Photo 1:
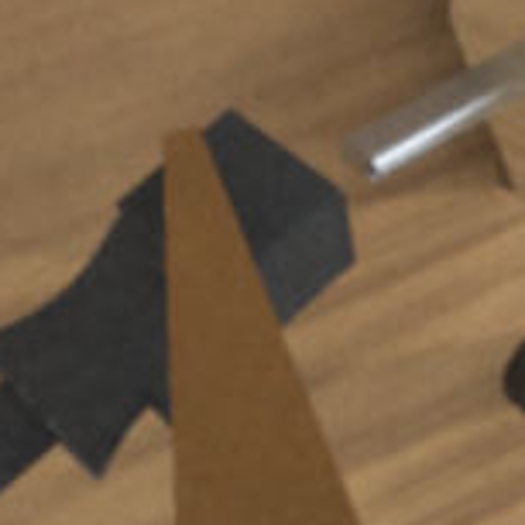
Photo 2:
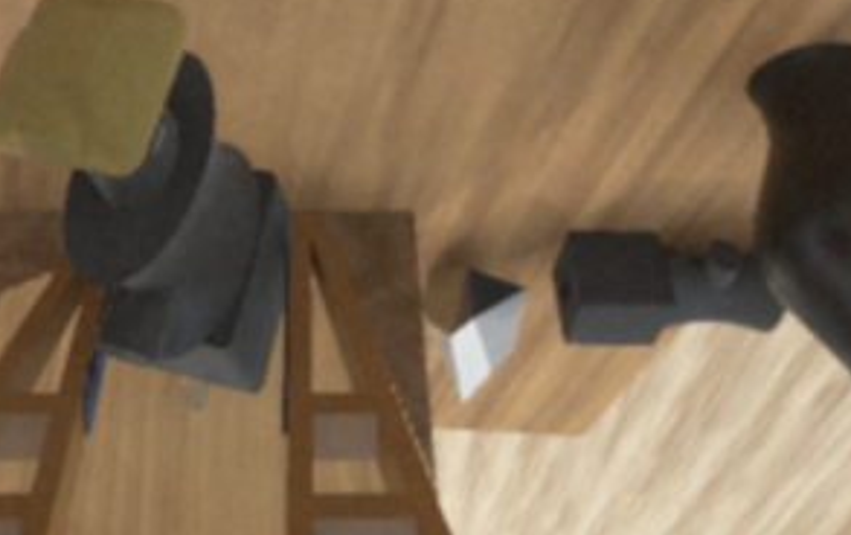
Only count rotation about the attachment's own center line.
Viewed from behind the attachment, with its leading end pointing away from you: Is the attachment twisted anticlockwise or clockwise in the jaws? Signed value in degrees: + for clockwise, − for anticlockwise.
15
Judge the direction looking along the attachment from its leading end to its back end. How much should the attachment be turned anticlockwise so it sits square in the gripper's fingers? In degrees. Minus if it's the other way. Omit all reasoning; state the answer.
-15
